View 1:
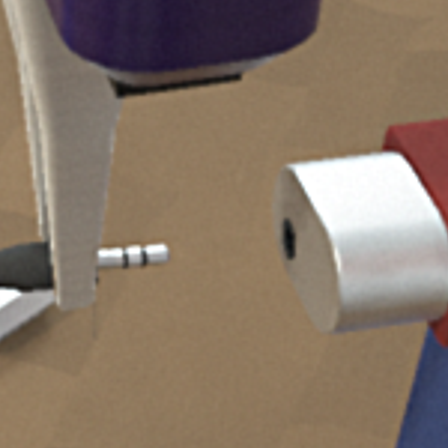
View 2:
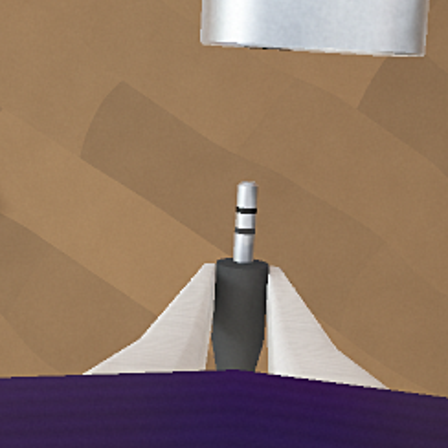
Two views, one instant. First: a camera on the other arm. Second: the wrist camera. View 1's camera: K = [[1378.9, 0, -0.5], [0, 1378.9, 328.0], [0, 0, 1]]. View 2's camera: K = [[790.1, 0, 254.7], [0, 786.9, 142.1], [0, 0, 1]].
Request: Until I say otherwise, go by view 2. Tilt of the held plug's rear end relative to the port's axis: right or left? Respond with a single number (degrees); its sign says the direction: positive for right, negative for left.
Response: -0.5
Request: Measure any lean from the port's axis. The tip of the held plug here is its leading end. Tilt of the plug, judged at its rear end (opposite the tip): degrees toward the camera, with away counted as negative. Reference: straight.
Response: 2.3°
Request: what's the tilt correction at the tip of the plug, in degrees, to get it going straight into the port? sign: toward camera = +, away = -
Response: +2.3°
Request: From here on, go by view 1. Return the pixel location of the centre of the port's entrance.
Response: (289, 239)
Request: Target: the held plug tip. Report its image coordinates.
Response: (166, 254)
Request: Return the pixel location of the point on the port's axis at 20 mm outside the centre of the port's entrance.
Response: (184, 252)
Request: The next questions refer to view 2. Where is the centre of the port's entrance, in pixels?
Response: (267, 48)
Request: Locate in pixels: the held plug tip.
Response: (248, 182)
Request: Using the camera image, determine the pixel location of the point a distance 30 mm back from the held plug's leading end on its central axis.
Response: (236, 354)
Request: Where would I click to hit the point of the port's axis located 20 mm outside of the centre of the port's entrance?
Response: (260, 168)
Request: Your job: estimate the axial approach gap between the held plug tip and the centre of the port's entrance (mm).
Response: 22.8 mm
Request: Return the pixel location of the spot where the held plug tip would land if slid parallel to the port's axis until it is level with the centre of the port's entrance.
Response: (256, 47)
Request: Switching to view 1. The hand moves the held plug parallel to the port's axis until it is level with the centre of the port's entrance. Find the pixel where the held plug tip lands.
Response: (284, 239)
